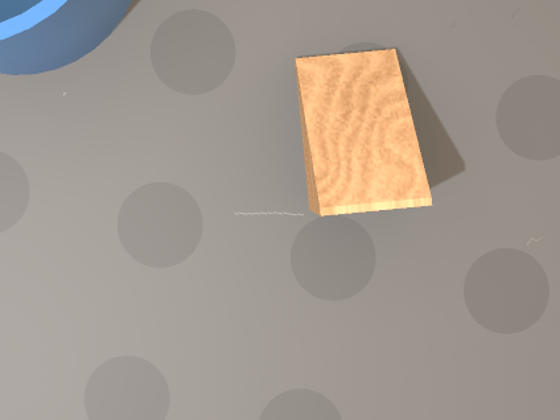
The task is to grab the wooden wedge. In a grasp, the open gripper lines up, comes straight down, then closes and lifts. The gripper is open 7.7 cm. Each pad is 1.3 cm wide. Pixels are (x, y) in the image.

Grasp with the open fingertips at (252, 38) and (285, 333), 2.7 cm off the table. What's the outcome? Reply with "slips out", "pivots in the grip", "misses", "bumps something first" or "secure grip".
misses
